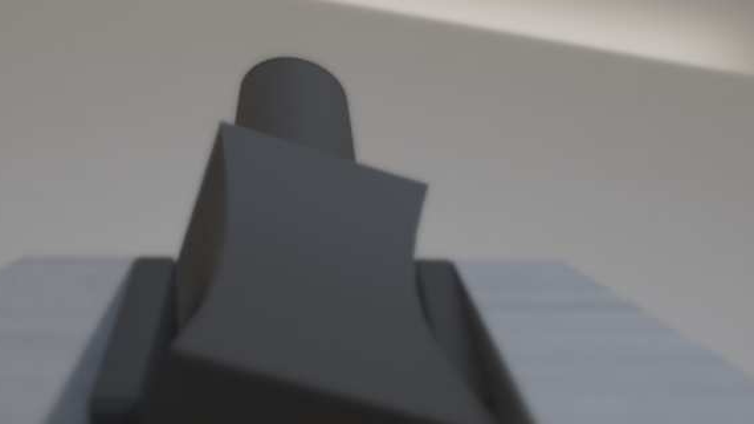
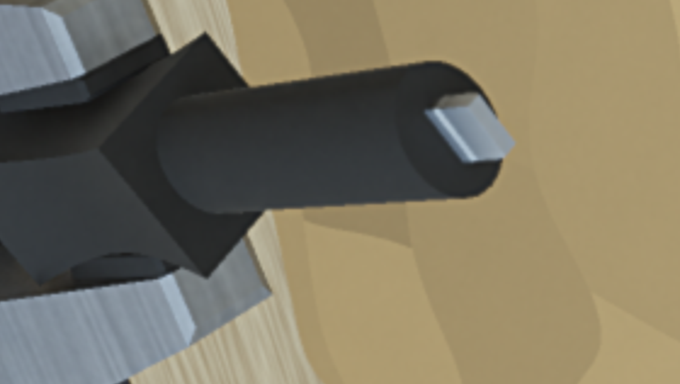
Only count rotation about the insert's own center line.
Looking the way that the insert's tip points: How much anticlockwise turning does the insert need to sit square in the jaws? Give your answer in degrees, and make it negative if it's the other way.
17

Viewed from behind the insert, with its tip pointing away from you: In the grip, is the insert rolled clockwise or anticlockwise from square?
clockwise
